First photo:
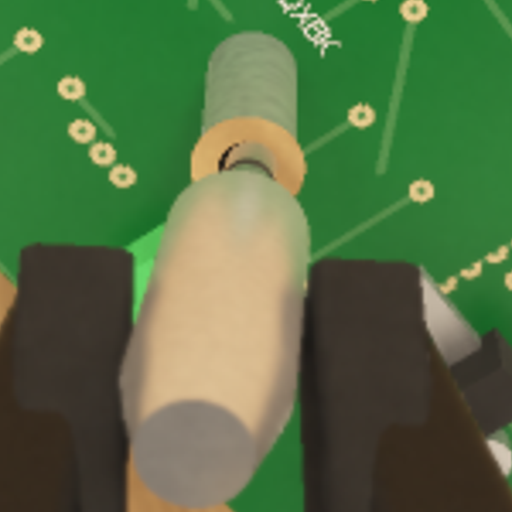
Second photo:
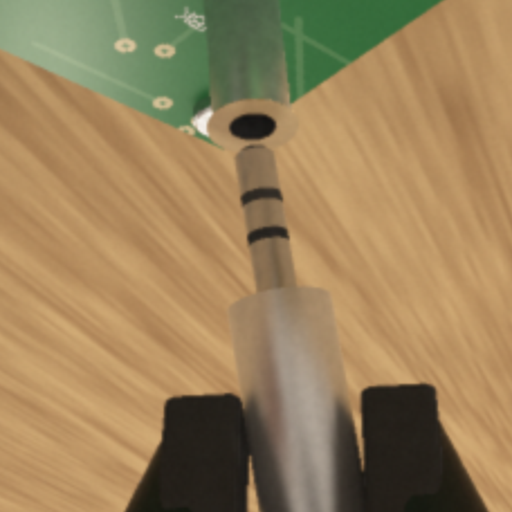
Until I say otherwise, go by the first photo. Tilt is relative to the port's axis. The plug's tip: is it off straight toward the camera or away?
Away, by 9.7°.

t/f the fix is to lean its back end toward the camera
false

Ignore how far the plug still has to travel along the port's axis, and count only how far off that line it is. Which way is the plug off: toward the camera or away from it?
Toward the camera, 1.2 mm.

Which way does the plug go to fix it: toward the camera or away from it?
Away from the camera, 1.2 mm.

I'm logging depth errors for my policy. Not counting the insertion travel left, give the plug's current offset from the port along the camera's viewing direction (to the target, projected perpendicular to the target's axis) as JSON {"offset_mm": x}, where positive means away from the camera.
{"offset_mm": -1.2}

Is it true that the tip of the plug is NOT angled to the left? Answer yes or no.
yes

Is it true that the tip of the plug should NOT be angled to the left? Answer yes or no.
no
